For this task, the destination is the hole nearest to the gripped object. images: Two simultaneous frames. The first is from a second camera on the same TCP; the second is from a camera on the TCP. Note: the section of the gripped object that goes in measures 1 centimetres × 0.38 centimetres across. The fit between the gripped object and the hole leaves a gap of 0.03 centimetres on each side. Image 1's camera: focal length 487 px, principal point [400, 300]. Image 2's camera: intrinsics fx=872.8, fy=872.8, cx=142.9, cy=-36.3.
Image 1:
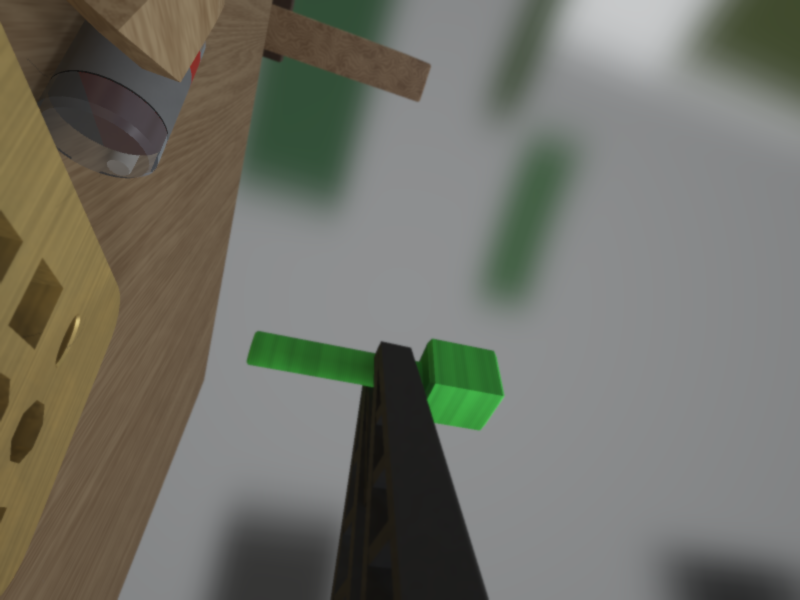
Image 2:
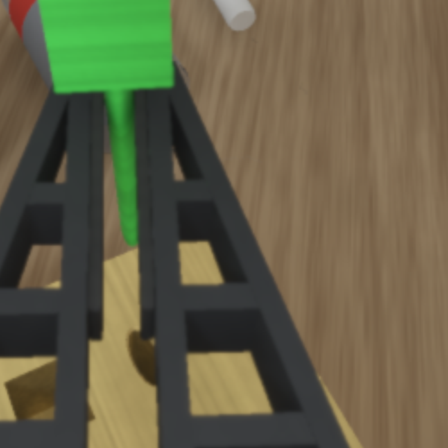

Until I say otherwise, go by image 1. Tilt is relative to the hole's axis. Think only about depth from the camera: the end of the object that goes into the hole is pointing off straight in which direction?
Away from the camera
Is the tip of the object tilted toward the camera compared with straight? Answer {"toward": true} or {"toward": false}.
{"toward": false}
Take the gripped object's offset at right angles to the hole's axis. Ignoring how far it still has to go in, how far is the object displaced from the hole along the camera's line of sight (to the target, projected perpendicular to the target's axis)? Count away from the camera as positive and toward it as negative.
+1.9 mm
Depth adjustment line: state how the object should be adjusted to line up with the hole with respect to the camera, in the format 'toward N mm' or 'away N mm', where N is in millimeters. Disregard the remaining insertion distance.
toward 1.9 mm
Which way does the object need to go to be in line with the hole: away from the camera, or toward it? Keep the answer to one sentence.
It needs to go toward the camera.
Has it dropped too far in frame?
No
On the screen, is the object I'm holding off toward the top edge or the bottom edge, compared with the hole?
top
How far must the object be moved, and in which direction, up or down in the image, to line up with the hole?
6.0 mm down
